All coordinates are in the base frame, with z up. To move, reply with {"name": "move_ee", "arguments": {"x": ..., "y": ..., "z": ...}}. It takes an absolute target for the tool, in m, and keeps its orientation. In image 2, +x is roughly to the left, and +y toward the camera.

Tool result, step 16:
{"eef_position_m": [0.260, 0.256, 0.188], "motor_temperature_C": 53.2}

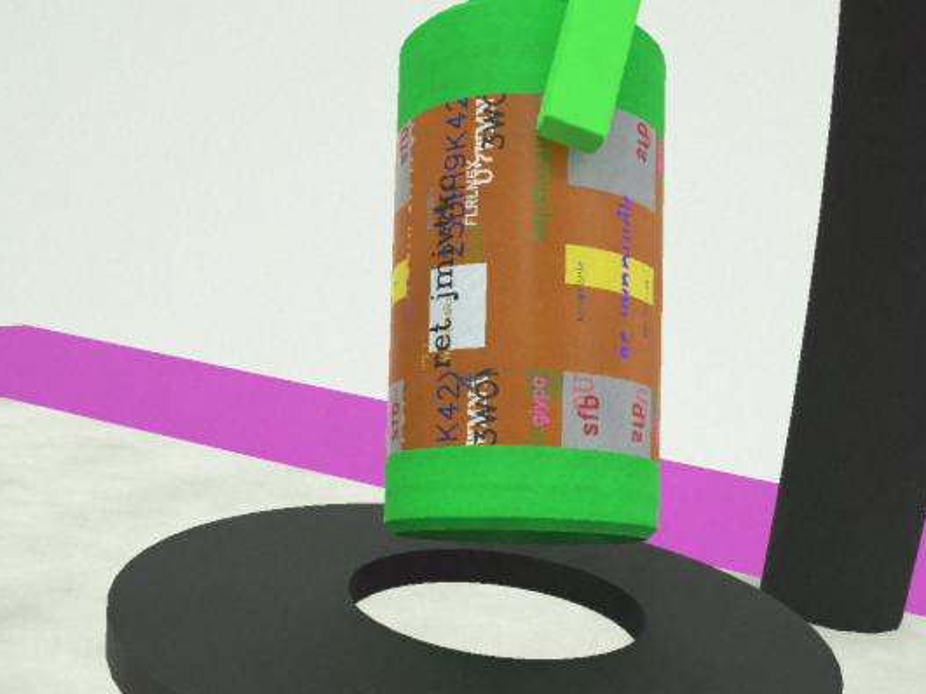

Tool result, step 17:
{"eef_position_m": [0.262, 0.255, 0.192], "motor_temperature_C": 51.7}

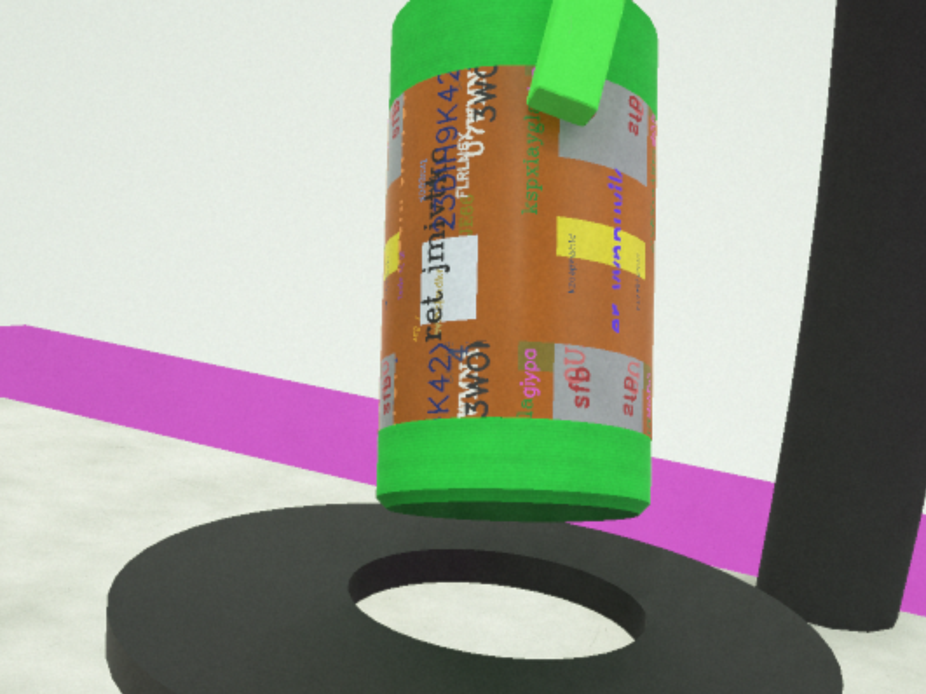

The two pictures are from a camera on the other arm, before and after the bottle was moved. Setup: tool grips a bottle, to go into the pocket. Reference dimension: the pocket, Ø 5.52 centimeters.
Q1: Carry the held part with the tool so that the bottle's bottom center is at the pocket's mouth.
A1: {"name": "move_ee", "arguments": {"x": 0.262, "y": 0.263, "z": 0.178}}
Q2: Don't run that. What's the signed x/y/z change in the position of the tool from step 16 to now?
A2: [0.002, -0.001, 0.004]
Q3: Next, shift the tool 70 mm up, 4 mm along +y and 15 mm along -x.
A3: {"name": "move_ee", "arguments": {"x": 0.247, "y": 0.259, "z": 0.262}}
